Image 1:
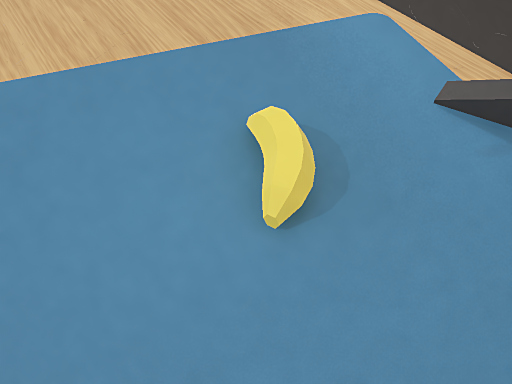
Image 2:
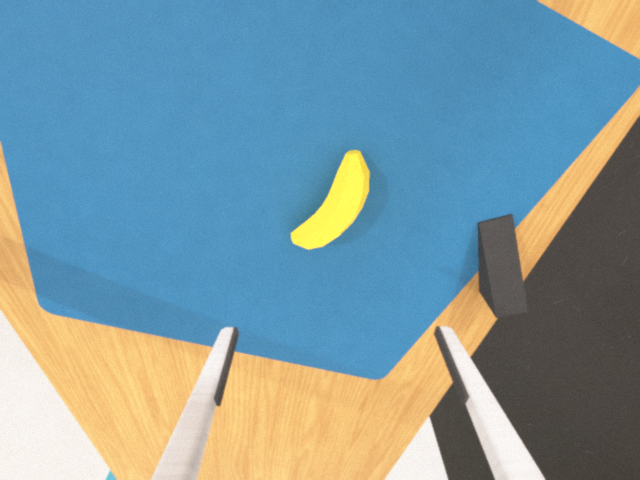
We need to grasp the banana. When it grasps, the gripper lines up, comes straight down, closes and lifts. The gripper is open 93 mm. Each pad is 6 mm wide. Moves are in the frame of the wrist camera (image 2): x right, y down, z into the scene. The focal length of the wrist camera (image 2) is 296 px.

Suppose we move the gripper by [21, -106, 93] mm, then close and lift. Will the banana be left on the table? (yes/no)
yes
